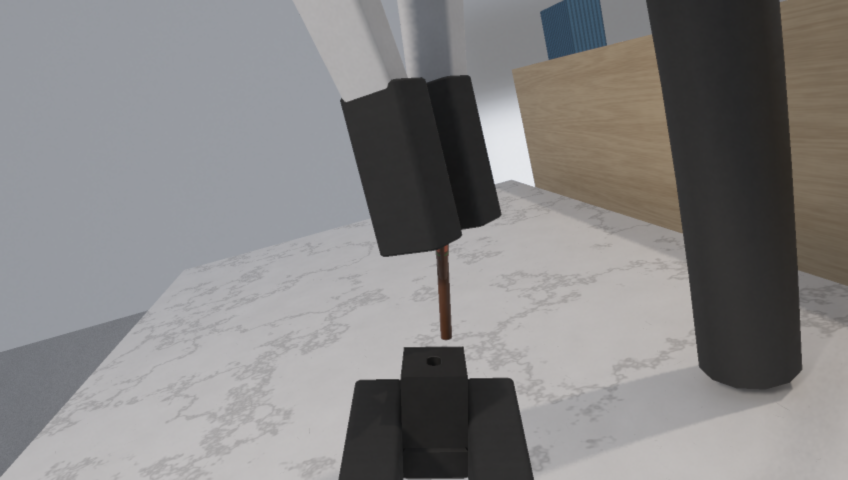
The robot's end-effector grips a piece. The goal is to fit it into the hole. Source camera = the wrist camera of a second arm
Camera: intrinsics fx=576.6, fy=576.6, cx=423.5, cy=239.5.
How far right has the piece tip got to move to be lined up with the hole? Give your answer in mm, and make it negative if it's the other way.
-2.8
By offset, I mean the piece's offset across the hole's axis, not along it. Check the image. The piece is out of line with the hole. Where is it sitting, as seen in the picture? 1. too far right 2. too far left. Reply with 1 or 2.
1
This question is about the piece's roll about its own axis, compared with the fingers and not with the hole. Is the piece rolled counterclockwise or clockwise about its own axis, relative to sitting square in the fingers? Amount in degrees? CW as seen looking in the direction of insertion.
31.3 degrees counterclockwise
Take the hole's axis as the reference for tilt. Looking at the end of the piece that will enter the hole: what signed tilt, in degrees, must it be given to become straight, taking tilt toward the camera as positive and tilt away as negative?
4.7°
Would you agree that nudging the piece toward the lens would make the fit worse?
No
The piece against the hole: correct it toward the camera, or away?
toward the camera
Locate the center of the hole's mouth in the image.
(433, 360)
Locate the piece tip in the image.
(446, 336)
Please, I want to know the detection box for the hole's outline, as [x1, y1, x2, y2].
[426, 356, 440, 365]
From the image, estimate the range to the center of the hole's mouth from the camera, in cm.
12.7 cm
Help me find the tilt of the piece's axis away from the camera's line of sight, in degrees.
63.3
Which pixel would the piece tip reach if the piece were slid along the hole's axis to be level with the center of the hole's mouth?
(446, 343)
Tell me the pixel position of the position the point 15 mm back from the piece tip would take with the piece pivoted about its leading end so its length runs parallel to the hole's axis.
(445, 273)
